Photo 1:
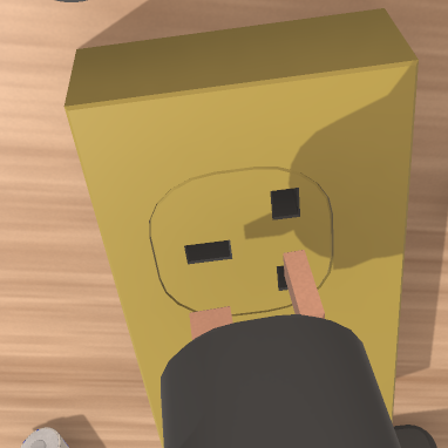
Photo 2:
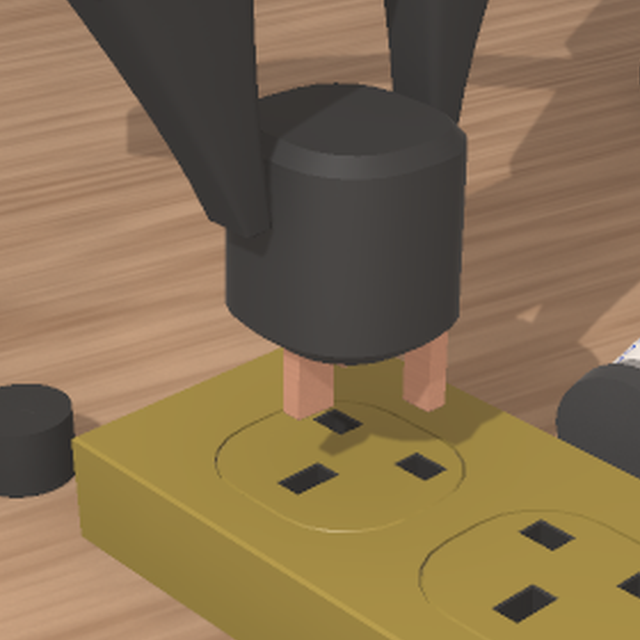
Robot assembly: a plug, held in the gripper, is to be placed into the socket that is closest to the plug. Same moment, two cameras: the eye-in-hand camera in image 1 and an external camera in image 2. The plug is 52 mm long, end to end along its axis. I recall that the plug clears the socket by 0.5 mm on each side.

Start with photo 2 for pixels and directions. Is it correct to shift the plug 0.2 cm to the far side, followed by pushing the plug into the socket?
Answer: Not yet. Swing the plug's rear end 2 degrees left, pivoting on its tip. Then make that move, and slide it straight in.
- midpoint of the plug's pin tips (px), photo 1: (248, 307)
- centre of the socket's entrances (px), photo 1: (243, 247)
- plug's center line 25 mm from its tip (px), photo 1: (273, 431)
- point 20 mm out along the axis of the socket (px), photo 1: (255, 327)
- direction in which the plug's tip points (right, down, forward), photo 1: [-0.10, -0.54, 0.84]
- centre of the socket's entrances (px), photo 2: (339, 462)
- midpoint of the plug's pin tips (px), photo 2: (340, 398)
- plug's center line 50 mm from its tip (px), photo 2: (346, 127)
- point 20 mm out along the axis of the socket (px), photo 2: (337, 365)
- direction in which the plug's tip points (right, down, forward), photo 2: [-0.04, 0.88, 0.47]
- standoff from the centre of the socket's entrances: 1.4 cm
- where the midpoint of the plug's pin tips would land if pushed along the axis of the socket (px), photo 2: (342, 467)
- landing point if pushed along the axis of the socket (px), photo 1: (240, 253)
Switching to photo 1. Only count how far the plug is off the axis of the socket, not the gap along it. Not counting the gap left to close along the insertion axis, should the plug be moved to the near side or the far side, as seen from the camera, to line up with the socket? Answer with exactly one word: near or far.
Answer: near
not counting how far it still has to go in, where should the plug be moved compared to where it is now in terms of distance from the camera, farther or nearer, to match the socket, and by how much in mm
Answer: nearer, 2 mm
